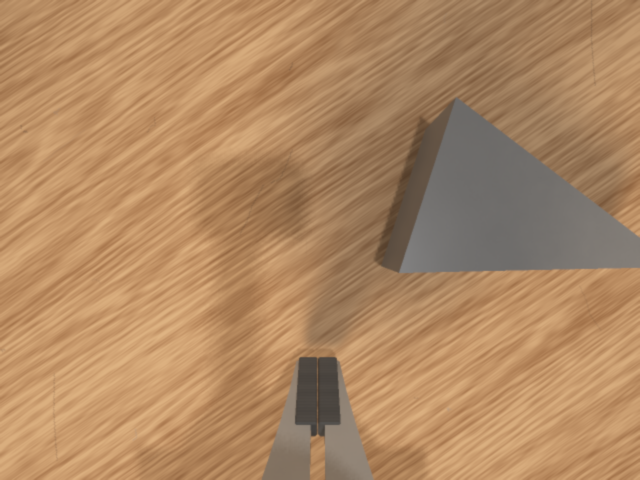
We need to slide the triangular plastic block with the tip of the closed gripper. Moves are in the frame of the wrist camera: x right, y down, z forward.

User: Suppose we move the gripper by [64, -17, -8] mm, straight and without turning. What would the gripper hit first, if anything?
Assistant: Nothing

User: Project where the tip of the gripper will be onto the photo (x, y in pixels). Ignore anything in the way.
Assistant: [482, 327]

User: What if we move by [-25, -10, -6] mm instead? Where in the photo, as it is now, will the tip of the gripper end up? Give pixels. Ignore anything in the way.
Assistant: [255, 342]

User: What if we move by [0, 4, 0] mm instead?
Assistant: [317, 373]

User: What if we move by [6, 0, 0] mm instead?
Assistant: [332, 362]
